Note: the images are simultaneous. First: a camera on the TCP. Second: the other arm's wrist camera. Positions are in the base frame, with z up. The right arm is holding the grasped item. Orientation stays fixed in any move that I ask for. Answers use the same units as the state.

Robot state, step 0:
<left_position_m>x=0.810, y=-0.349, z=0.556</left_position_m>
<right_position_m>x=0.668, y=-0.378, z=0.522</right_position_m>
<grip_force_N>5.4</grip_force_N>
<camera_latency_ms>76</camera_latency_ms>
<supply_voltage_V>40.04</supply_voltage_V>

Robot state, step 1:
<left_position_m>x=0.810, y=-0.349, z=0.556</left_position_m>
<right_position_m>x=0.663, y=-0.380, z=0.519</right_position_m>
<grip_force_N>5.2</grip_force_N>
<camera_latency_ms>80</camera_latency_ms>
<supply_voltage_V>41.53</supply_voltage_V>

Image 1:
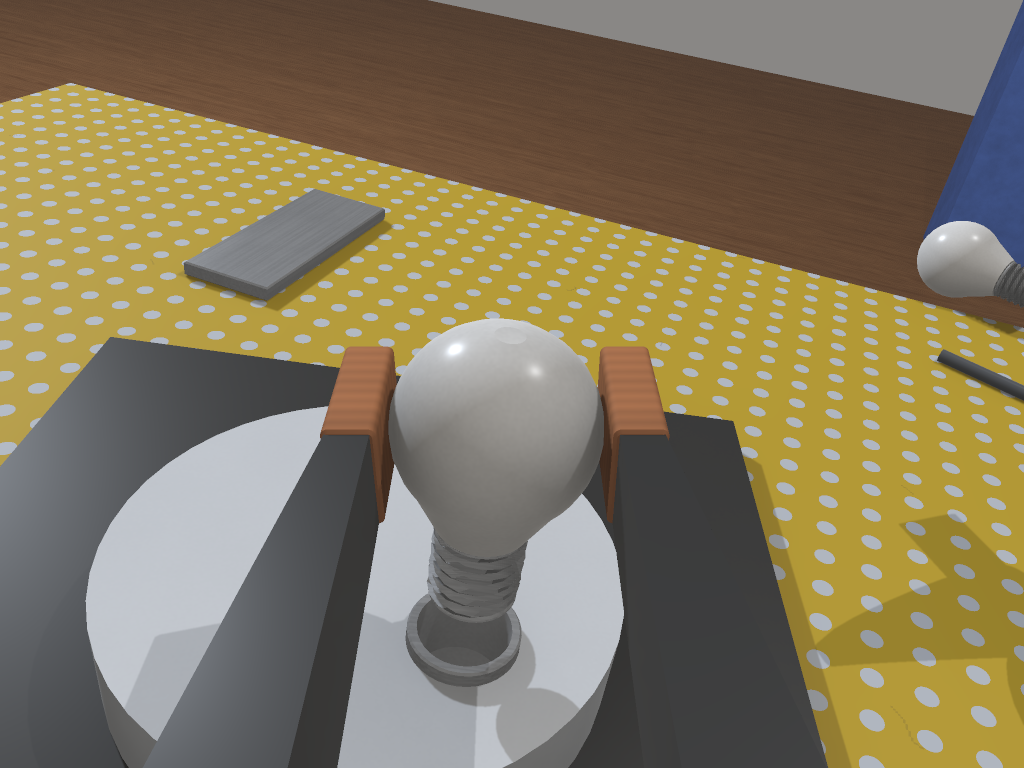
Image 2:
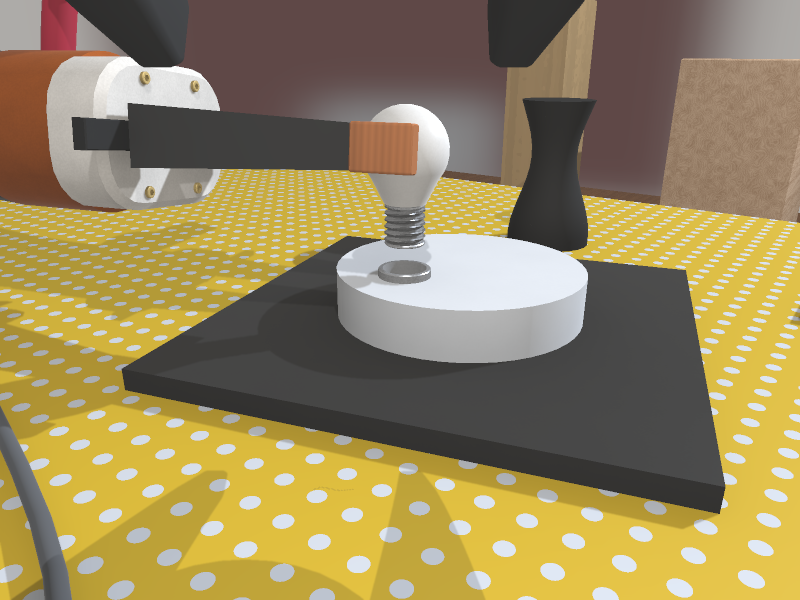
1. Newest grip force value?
5.2 N
